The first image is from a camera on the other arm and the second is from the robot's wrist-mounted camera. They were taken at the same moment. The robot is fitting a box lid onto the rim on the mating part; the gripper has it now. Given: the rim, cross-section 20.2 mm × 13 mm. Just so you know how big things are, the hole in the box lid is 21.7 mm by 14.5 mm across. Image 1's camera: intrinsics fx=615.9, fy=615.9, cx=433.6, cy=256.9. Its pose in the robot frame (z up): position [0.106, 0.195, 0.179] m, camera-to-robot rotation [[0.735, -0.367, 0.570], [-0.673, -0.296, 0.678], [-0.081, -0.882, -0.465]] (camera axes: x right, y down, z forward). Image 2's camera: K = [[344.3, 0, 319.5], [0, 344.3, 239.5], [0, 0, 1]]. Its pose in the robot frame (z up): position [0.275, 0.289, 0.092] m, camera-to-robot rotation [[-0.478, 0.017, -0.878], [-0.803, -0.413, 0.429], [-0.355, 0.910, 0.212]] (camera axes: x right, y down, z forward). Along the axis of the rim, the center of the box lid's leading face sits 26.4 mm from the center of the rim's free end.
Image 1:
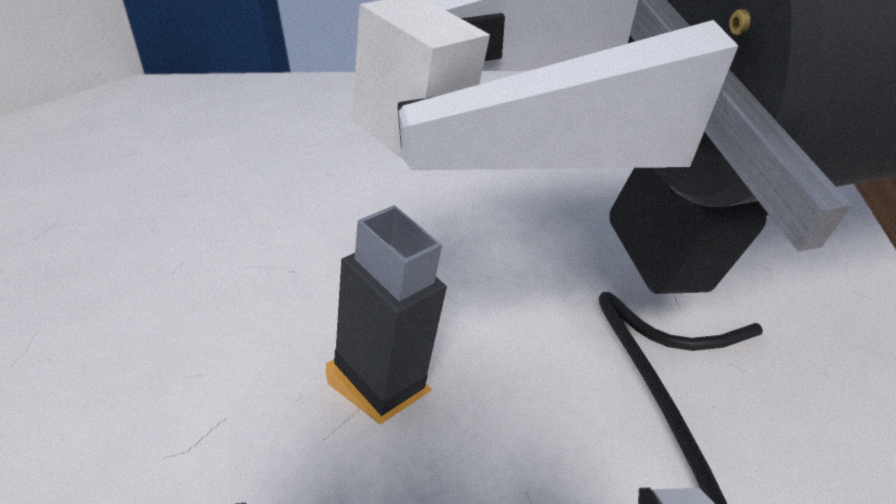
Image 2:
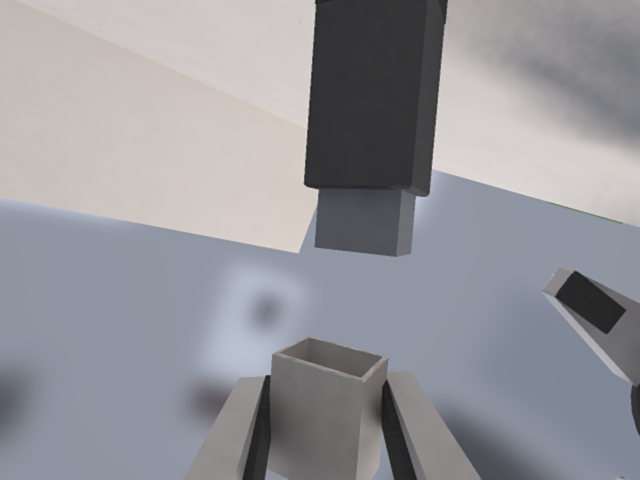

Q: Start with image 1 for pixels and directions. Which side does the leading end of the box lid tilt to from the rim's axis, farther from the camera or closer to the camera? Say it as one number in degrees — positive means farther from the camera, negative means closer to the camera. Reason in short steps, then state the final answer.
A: If it were straight, the box lid would be seen about 59° from end-on
It's seen about 59° from end-on
Its back end leans 59 - 59 = 0°
Answer: 0
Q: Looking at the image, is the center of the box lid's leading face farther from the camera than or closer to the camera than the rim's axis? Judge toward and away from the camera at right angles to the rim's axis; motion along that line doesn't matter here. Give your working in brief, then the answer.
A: Image 1: leading end at [408, 135], rim at [399, 232]
Image 2: leading end at [331, 354], rim at [363, 250]
Let g be the gap along the axis, d the offset away from image 1's camera, and s the offset to the right in image 1
s ≈ -1.2 mm
In image 1 it looks 24.0 mm out along the axis: 0.77 g + 0.64 d = 24.0
In image 2 it looks -5.8 mm across the axis (right is positive): -0.92 d + 0.4 s = -5.8
Solving: g = 26.4 mm, d = 5.8 mm
Answer: Farther
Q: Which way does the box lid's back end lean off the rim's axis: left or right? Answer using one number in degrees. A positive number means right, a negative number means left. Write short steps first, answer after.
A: Leading end at [408, 135]
20 mm back along its center line: [418, 59]
If it were straight, that would be at [418, 59]
The difference has a component of 0.0 px left
At about 4.43 px/mm, that's 0.0 / 4.43 = 0.0 mm
Its back end leans asin(0.0 / 20) = 0° that way
Answer: 0
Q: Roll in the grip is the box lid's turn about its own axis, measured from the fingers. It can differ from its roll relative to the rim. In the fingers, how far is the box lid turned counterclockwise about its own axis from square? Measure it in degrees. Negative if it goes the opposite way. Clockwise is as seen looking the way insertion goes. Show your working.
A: Across its leading end, its midline runs from [382, 144] to [433, 127]
Square in the fingers, that would run from [375, 135] to [440, 135]
So it's rolled about 29° counterclockwise
Answer: +29
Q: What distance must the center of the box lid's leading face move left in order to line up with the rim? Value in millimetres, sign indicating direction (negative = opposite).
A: -1.2
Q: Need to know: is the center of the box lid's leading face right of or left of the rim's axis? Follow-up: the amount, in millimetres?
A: Left, 1.2 mm
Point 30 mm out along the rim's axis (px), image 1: [413, 135]
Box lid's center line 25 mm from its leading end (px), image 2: [324, 451]
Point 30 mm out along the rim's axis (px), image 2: [353, 369]
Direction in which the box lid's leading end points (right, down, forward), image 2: [0.07, -1.00, -0.06]
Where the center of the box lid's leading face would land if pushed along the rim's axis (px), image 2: [339, 249]
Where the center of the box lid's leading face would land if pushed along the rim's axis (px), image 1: [397, 218]
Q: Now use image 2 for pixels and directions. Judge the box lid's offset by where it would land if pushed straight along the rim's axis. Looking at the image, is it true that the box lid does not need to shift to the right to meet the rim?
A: No
